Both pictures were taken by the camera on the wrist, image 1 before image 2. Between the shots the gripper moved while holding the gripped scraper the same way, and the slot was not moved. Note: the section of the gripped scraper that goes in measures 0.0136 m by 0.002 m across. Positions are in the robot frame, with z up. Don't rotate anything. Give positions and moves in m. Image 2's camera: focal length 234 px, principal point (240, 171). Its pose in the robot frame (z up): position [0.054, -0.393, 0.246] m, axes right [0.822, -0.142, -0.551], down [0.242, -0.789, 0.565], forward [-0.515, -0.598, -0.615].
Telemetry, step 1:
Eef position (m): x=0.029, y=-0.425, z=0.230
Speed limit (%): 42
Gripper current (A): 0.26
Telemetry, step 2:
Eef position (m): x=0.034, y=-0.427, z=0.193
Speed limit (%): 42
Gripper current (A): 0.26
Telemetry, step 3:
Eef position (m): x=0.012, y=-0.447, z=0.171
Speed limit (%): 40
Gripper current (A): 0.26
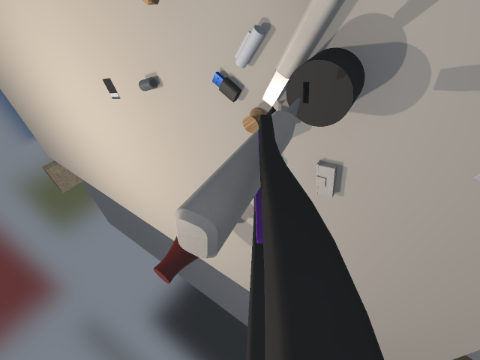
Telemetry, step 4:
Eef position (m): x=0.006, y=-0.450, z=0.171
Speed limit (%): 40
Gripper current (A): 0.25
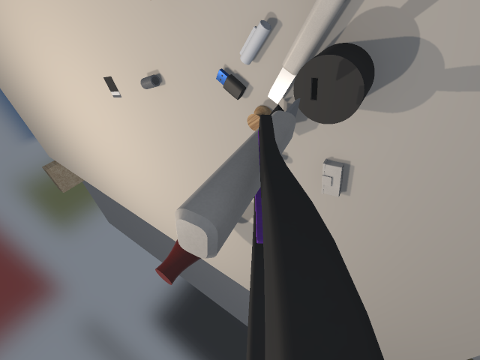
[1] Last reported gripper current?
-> 0.25 A
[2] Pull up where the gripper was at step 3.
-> x=0.012, y=-0.447, z=0.171
